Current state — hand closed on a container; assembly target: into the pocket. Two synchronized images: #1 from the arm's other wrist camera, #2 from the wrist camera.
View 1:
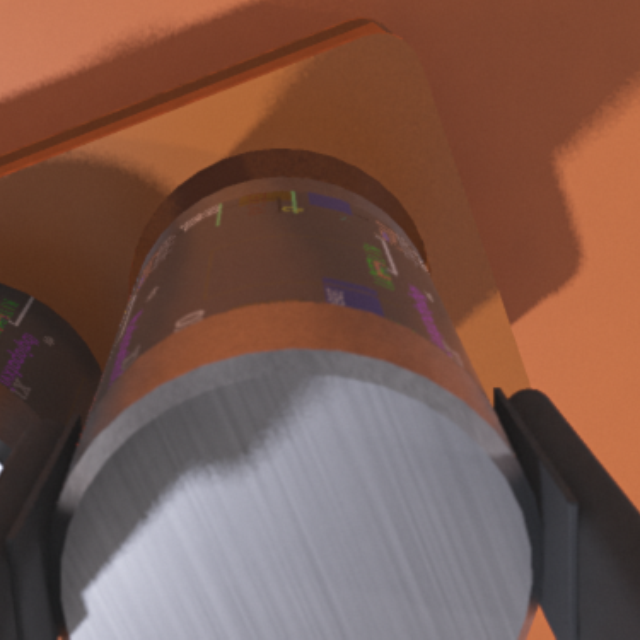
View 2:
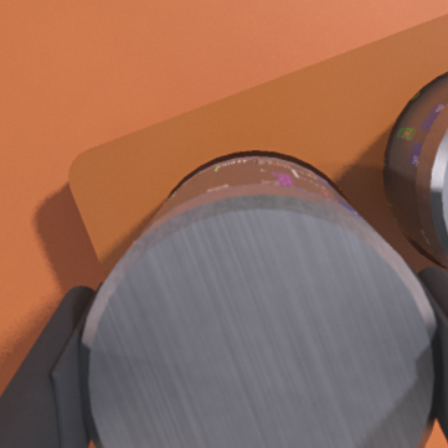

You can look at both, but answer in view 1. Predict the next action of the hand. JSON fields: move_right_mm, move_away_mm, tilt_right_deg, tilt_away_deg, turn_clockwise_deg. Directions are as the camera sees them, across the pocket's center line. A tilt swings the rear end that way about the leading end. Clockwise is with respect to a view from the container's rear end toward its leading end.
{"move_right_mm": -0.2, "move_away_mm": -0.9, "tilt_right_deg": 0, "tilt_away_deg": 0, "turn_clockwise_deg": 0}
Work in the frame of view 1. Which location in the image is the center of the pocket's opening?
[281, 297]
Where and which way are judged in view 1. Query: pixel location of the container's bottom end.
[283, 321]
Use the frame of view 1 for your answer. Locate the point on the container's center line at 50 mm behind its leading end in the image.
[290, 453]
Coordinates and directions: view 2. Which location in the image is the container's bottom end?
[255, 263]
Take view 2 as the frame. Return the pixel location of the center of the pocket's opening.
[256, 258]
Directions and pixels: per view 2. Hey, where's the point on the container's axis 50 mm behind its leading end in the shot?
[258, 320]
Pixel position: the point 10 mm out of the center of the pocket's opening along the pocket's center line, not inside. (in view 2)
[256, 266]
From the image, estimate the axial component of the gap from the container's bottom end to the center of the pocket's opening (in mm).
10 mm
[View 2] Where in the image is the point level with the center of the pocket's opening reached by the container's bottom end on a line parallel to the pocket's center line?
[255, 255]
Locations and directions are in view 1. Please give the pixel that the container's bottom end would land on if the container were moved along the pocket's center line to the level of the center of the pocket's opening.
[282, 301]
